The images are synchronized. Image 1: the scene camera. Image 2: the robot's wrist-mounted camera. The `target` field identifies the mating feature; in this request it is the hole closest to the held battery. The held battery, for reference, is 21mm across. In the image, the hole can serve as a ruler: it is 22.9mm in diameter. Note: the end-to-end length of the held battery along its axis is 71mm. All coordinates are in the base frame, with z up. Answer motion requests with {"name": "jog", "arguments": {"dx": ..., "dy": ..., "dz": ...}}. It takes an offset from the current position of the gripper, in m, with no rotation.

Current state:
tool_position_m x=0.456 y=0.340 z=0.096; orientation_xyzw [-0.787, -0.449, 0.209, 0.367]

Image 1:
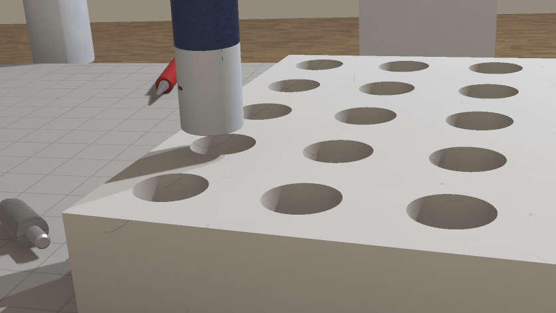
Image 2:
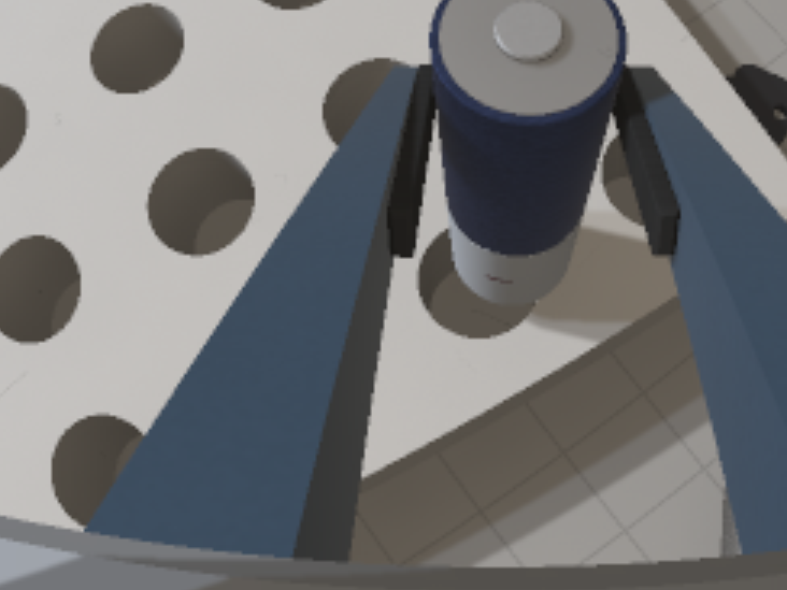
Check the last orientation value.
[-0.787, -0.449, 0.209, 0.367]
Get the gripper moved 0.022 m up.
{"name": "jog", "arguments": {"dx": 0.000, "dy": 0.000, "dz": 0.022}}
